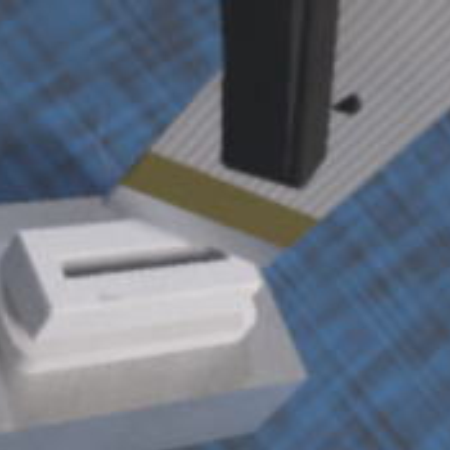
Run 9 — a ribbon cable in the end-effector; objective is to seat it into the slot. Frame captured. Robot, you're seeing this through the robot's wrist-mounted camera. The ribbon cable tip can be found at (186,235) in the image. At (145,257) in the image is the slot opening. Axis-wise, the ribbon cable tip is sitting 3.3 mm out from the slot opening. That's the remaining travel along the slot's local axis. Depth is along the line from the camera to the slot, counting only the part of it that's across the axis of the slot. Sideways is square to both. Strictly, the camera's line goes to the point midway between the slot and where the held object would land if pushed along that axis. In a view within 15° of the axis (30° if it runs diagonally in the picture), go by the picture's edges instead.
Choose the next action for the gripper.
Tilt the ribbon cable's top 6 deg left and 6 deg away from the camera, pivoting on its tip. Roll it 25 deg counterclockwise, as seen from its top. Shift the ribbon cable 2 mm left and 3 mm towards the camera. Then slide it straight in.

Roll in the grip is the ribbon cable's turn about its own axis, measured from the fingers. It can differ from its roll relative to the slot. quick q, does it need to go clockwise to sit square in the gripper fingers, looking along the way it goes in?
yes

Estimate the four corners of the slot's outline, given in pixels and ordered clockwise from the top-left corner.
(58,257), (219,240), (227,257), (66,276)

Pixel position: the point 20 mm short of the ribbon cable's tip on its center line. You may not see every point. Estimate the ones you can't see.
(297,125)

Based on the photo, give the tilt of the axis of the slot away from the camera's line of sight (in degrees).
46 deg

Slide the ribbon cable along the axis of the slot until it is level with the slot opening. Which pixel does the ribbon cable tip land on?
(171,255)

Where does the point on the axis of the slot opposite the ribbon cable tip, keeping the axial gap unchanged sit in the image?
(160,237)

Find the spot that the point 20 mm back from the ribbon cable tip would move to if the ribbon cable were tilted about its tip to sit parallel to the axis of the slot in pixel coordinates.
(291,93)

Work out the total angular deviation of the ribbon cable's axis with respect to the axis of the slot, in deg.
9 deg
